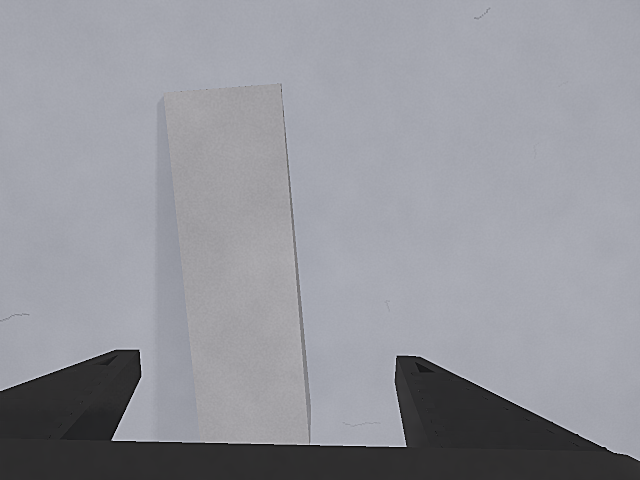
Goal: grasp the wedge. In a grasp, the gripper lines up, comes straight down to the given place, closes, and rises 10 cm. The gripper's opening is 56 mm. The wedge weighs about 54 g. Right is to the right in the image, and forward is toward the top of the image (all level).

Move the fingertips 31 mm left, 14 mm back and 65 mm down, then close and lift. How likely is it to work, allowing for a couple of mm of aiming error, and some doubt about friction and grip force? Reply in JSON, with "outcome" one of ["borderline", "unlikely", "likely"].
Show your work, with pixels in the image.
Open fingertips: [116, 301] and [279, 305]
Their height above the table: 7 mm
Way in: a finger hits the wedge at [292, 326].
Answer: {"outcome": "unlikely"}

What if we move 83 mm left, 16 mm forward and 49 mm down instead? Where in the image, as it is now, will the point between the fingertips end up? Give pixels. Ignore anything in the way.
[0, 232]

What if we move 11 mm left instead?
[219, 365]

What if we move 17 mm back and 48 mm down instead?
[283, 335]

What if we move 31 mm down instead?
[278, 307]
